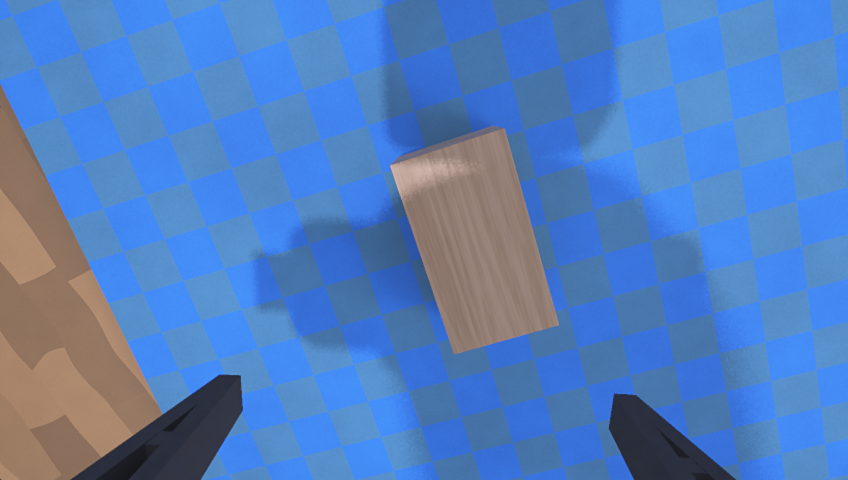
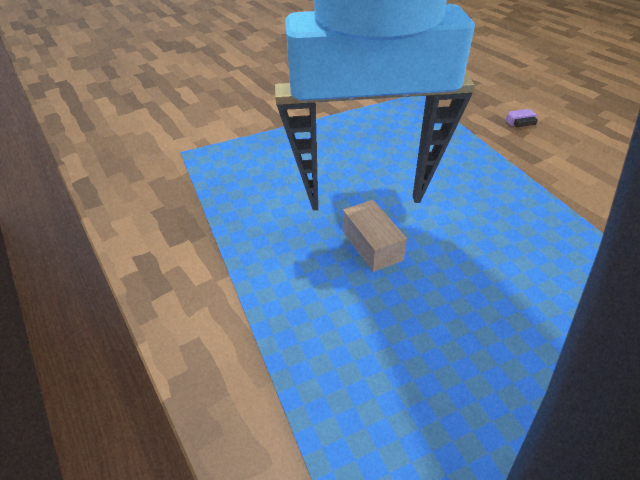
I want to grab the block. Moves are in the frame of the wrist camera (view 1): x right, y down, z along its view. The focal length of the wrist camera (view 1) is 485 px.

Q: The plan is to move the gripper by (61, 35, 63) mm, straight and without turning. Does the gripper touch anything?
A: No

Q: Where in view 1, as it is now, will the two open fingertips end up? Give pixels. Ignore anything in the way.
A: (495, 437) and (722, 449)

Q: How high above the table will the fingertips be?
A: 16 mm

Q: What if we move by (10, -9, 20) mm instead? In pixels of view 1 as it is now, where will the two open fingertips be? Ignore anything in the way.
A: (311, 331) and (620, 346)

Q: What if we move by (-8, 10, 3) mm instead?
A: (210, 433) and (567, 451)

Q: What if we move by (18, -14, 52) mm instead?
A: (363, 296) and (606, 307)

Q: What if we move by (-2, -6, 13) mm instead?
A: (256, 349) and (582, 365)
